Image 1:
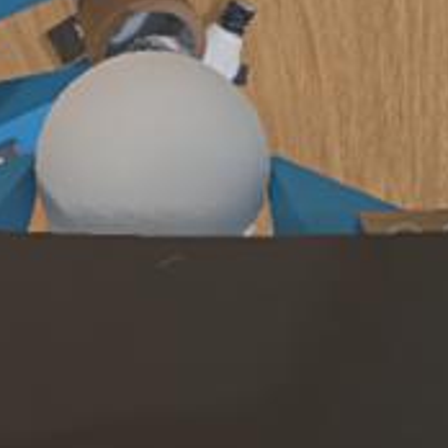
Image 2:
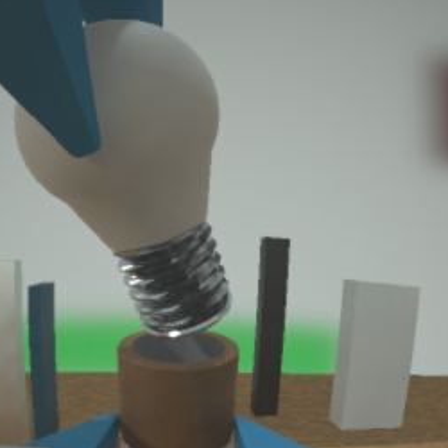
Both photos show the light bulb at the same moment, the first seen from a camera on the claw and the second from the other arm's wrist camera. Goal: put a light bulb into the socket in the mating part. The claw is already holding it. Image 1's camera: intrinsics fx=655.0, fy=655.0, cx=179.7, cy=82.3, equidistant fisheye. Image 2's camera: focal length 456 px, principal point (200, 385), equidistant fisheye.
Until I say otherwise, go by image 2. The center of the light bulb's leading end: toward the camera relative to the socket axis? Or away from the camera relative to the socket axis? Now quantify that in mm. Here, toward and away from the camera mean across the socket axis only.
toward, 0.4 mm
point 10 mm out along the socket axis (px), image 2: (179, 310)
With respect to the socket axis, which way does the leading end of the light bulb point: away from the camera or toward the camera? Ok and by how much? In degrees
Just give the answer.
away, 13°
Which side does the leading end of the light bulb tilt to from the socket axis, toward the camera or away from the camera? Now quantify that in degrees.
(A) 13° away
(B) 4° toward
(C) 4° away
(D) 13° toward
A
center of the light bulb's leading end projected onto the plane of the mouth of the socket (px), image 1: (151, 59)
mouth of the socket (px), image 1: (151, 51)
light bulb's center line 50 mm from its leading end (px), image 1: (153, 156)
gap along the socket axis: 9.4 mm
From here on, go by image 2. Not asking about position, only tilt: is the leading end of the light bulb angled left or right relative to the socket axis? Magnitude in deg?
right, 19°
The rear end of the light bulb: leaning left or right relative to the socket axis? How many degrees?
left, 19°
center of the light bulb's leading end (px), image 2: (188, 313)
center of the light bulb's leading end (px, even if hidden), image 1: (159, 77)
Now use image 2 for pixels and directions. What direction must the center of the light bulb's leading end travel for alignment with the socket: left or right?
left
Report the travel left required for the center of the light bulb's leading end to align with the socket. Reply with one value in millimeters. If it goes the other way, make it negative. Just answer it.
2.5
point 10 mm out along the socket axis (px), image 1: (160, 71)
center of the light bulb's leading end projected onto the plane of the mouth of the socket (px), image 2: (187, 346)
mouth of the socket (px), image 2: (178, 345)
